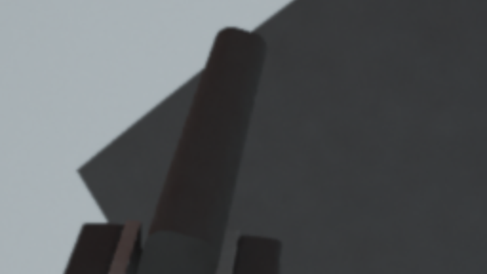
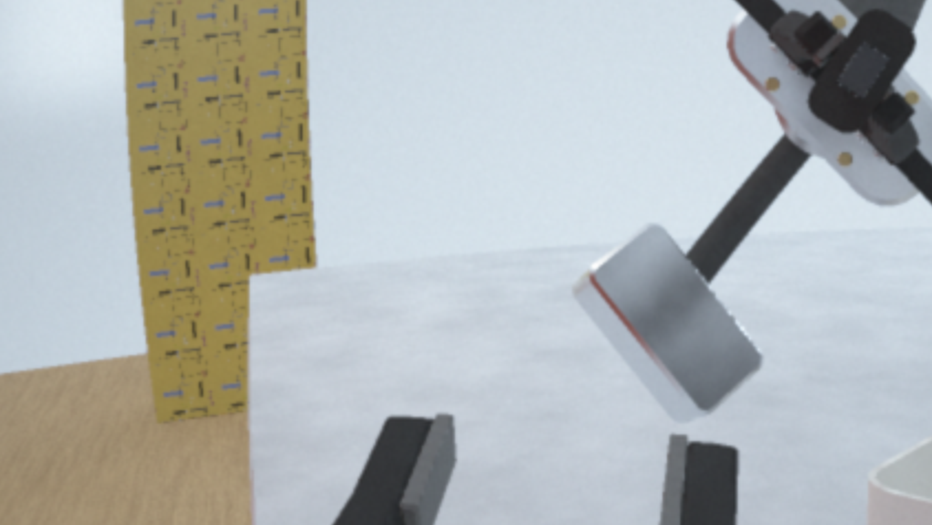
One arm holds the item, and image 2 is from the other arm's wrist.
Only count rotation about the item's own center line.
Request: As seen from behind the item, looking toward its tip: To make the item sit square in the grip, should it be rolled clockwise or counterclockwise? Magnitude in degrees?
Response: 13° counterclockwise
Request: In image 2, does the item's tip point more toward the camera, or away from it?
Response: toward
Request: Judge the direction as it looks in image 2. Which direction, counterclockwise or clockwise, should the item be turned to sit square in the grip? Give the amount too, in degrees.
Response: 13° clockwise
